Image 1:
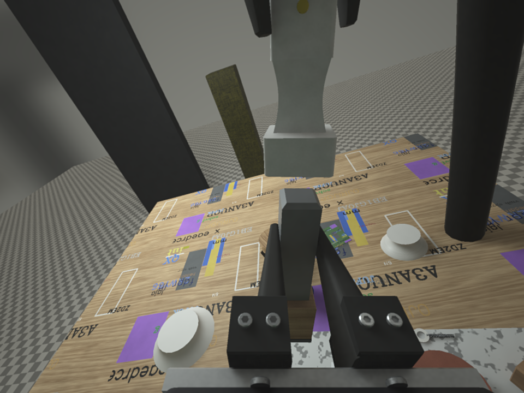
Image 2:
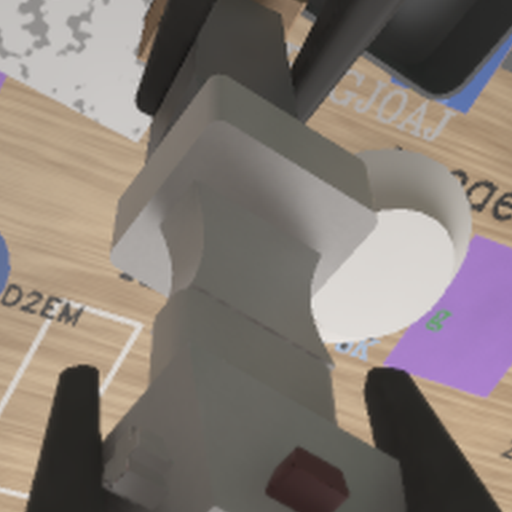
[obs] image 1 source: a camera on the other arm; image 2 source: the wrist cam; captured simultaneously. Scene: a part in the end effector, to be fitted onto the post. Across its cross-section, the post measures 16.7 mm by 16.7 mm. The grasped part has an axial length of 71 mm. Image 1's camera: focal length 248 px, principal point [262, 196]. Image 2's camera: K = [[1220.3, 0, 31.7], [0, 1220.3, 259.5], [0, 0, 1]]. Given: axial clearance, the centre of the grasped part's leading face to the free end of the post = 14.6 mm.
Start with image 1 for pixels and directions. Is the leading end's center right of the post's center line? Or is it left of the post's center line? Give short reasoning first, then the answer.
Leading end at [298, 166], post at [299, 195]
Gap along the axis ≈ 14.6 mm
Pushed straight on, it lands at [295, 197]
Its miss has a component of 3.8 px left
Scale that way ≈ 2.33 px/mm
Offset = 3.8 / 2.33 = 1.6 mm
Answer: left

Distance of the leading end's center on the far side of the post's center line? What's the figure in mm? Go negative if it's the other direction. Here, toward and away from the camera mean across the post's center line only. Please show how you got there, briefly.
Image 1: leading end at [298, 166], post at [299, 195]
Image 2: leading end at [239, 186], post at [219, 151]
Let g be the gap along the axis, d the offset away from image 1's camera, and s the offset to the right in image 1
s ≈ -1.6 mm
In image 1 it looks 11.6 mm out along the axis: 0.87 g + 0.5 d = 11.6
In image 2 it looks 2.6 mm across the axis (right is positive): -0.6 d - 0.8 s = 2.6
Solving: g = 14.6 mm, d = -2.2 mm
Answer: -2.2

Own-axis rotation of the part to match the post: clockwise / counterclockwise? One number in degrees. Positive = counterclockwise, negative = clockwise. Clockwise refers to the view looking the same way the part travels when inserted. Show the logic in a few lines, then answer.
Across its leading end, its midline runs from [267, 165] to [330, 166]
Matched to the post, that would run from [267, 167] to [329, 164]
So it's rolled about 7° clockwise
Answer: 7

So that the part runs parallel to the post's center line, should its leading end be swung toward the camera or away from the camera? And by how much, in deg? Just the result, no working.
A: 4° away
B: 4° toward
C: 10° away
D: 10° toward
A

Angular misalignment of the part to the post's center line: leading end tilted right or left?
right

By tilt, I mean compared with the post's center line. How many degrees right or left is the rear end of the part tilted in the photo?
3° left.

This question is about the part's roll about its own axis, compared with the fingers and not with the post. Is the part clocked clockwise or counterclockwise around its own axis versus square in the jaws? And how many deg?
clockwise, 31°
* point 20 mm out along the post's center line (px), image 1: [303, 151]
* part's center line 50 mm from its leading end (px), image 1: [302, 13]
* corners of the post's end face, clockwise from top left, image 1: [284, 188], [311, 188], [317, 202], [286, 202]
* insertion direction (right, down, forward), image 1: [0.00, 0.86, 0.51]
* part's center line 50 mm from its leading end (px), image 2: [244, 423]
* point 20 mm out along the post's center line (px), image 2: [219, 208]
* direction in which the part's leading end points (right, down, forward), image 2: [0.13, -0.53, 0.84]
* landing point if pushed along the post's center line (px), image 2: [237, 146]

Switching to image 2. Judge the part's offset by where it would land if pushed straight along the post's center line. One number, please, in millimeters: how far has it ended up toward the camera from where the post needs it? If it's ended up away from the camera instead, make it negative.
+0.7 mm

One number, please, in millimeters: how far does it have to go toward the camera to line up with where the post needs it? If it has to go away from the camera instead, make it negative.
-0.7 mm
